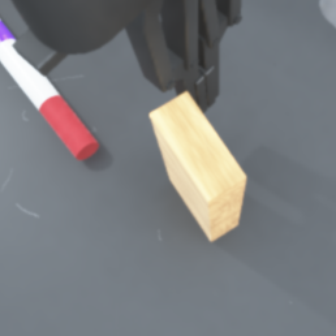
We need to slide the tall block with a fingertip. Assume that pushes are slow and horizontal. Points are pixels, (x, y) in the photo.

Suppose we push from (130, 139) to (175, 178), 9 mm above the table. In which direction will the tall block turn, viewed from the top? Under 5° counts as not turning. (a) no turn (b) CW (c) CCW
a
